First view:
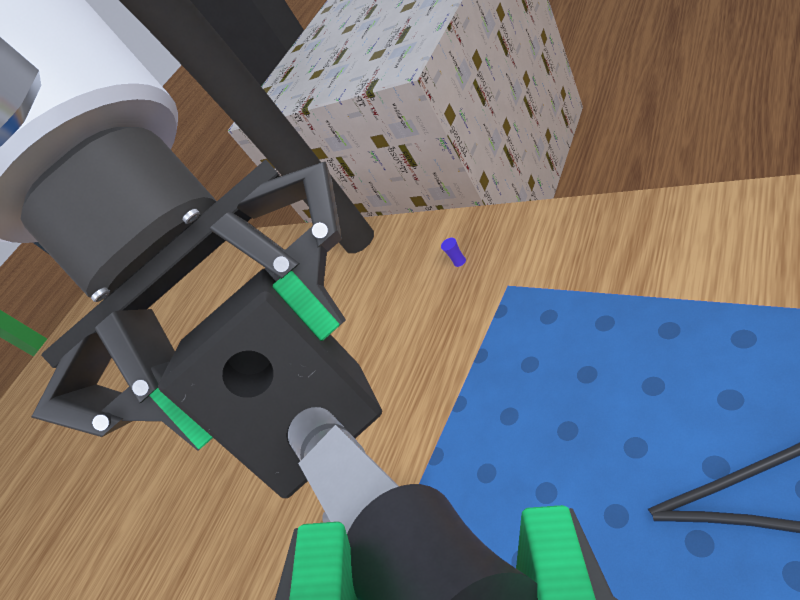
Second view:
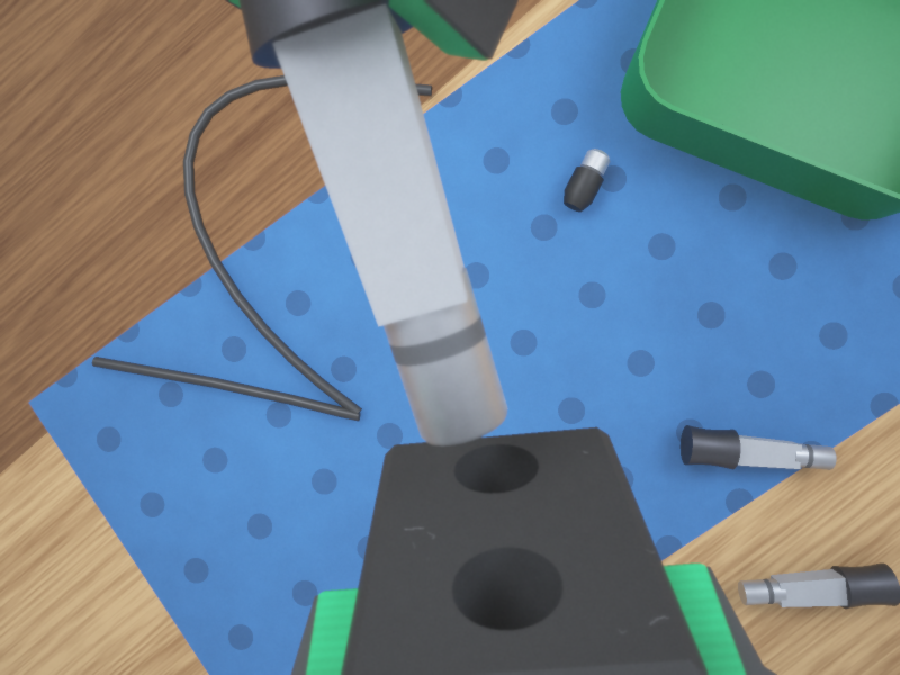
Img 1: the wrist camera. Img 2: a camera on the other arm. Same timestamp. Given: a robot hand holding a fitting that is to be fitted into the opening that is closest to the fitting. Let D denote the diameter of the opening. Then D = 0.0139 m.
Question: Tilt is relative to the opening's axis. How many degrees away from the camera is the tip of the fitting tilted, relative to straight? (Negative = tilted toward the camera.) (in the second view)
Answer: -7°
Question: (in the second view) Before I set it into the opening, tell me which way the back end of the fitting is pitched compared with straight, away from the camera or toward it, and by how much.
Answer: Away from the camera by 7°
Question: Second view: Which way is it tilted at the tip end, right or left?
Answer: right
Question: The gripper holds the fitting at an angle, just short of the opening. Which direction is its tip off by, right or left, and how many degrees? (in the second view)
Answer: Right, 10 degrees
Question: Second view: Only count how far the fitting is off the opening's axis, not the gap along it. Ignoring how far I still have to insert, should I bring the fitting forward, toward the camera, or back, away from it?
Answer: I should bring it back.
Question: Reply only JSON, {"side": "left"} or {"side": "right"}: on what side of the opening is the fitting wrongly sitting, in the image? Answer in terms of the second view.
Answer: {"side": "left"}
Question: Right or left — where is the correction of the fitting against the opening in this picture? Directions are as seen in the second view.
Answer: Right
